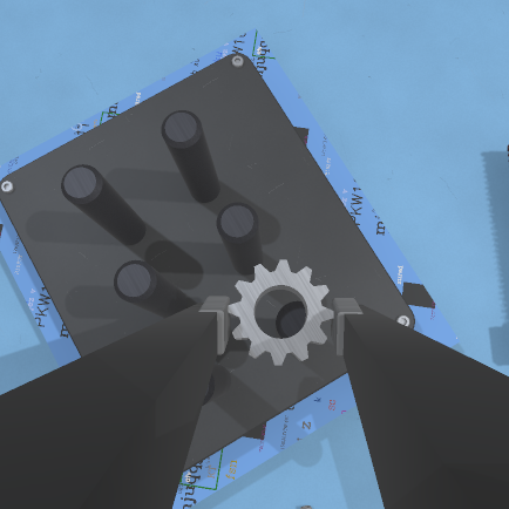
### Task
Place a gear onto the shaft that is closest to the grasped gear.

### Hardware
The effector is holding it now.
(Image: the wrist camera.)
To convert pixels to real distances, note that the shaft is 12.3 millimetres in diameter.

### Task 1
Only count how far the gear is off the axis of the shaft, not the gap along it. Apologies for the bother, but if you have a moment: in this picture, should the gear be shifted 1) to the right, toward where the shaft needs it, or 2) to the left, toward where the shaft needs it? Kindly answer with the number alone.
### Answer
1

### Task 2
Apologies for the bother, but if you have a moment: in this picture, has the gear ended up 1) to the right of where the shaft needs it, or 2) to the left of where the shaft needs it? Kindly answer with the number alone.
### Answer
2

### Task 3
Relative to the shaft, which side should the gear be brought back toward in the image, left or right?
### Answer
Right

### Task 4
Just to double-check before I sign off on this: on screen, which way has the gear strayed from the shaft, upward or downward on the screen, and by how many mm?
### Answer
Upward, 1.7 mm

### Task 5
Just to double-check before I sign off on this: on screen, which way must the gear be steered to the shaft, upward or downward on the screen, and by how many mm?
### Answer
Downward, 1.7 mm
